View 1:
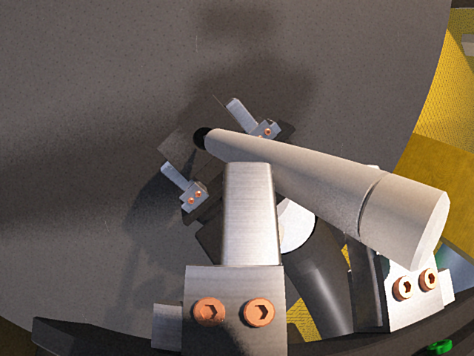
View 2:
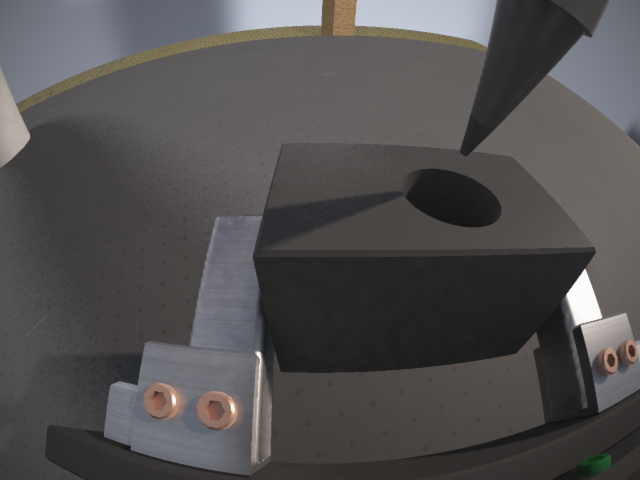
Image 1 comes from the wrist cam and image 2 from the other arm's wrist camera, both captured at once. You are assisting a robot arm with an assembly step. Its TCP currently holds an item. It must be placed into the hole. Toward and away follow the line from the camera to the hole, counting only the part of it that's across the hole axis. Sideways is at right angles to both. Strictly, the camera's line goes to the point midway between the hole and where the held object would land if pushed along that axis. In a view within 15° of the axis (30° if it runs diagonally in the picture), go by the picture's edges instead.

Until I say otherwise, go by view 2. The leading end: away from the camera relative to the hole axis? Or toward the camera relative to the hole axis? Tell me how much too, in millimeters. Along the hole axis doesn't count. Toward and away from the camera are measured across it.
away, 2.3 mm
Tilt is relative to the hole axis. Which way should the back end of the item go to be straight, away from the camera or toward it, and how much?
Away from the camera, 5 degrees.
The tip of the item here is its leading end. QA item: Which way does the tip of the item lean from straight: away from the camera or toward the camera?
The tip leans 5° away from the camera.
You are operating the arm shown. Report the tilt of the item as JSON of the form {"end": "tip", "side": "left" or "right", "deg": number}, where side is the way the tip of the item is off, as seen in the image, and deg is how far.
{"end": "tip", "side": "left", "deg": 16}
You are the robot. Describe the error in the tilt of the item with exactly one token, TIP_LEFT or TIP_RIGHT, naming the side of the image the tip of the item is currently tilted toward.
TIP_LEFT
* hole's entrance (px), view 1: (205, 139)
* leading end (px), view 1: (204, 137)
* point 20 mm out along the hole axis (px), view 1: (204, 143)
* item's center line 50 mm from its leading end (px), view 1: (236, 149)
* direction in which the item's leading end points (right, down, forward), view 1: [-0.41, -0.27, 0.87]
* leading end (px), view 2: (463, 153)
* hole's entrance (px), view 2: (452, 193)
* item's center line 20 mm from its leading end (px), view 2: (526, 39)
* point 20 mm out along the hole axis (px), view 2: (480, 66)
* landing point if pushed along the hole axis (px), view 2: (454, 187)
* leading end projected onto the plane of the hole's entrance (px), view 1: (204, 136)
